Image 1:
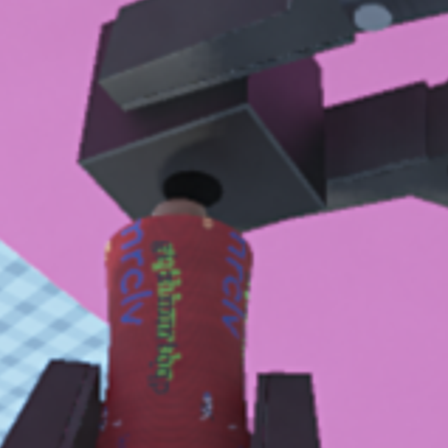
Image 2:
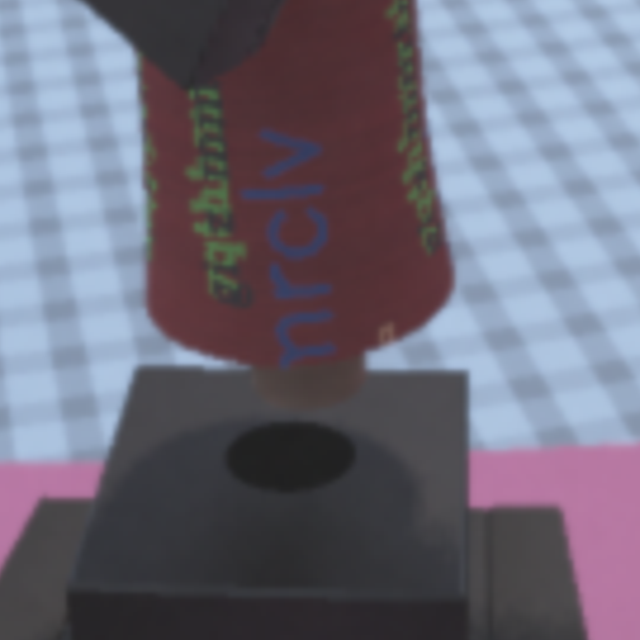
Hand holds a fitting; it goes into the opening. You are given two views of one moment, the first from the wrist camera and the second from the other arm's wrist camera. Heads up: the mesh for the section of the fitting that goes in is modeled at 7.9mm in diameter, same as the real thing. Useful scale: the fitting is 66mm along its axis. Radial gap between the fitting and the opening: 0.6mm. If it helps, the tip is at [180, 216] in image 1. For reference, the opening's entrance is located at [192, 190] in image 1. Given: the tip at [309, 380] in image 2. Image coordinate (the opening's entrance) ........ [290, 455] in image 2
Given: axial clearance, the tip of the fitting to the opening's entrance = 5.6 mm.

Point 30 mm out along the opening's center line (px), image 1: [179, 367]
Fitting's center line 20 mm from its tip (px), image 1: [176, 337]
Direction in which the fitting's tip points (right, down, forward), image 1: [-0.04, -0.70, 0.71]
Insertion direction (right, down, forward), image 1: [0.00, -0.68, 0.73]
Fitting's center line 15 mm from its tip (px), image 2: [289, 180]
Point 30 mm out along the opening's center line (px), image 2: [270, 45]
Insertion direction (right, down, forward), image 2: [0.00, 0.95, 0.31]
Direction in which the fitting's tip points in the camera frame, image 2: [0.05, 0.94, 0.33]
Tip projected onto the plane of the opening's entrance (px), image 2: [312, 449]
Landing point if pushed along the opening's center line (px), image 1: [182, 185]
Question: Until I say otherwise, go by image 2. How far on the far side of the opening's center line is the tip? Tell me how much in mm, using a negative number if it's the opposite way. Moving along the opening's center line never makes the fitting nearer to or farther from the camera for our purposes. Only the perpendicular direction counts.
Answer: 0.6
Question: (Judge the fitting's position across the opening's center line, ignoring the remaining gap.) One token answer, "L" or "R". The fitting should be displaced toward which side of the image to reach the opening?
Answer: L
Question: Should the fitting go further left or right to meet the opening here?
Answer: left
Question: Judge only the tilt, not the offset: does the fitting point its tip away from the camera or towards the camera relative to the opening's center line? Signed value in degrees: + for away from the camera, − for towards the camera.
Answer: 0.8
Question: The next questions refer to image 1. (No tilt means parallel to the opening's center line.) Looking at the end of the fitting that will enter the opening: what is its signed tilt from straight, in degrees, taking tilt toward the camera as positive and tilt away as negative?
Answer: 1.6°
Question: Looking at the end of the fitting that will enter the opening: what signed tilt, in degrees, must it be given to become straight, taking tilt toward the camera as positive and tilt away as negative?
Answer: -1.6°
